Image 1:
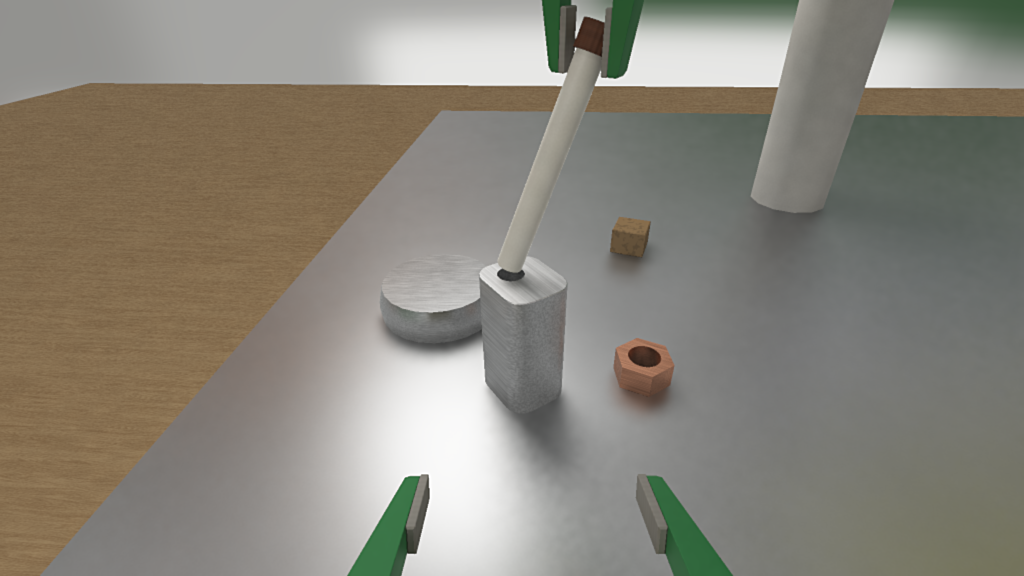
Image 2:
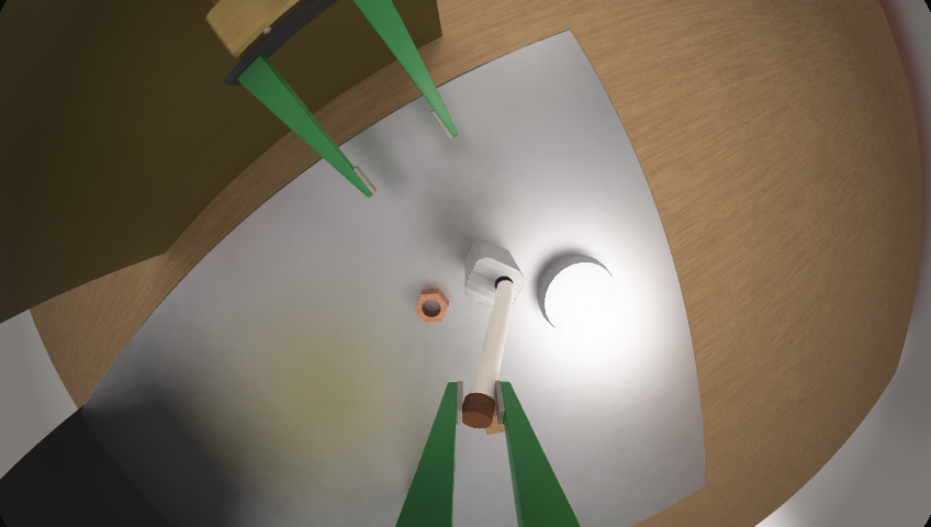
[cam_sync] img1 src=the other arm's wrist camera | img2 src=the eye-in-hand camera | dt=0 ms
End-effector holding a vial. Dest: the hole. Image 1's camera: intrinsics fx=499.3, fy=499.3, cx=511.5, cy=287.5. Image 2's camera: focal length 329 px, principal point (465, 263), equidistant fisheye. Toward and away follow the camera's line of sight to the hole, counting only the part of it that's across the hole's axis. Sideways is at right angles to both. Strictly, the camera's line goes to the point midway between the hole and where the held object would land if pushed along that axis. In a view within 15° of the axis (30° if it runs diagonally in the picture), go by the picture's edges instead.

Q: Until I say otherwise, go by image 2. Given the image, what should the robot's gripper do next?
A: Swing the vial's rear end 18° right and 12° closer to the camera, pivoting on its leading end. Move the vial 1.0 mm left and 0.7 mm closer to the camera. Then guide it straight in.
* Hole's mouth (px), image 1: (510, 273)
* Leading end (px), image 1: (508, 266)
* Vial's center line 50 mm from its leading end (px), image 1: (550, 158)
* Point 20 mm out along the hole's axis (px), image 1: (510, 233)
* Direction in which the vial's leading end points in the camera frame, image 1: [-0.34, 0.85, 0.41]
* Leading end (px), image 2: (506, 286)
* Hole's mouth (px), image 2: (503, 284)
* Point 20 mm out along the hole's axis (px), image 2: (507, 295)
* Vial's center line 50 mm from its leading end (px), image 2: (494, 340)
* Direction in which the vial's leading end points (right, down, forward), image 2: [0.22, -0.52, 0.83]
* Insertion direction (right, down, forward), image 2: [0.00, -0.25, 0.97]
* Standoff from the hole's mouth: 3.2 mm
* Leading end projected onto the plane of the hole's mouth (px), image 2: (505, 285)
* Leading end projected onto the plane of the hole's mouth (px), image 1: (509, 272)
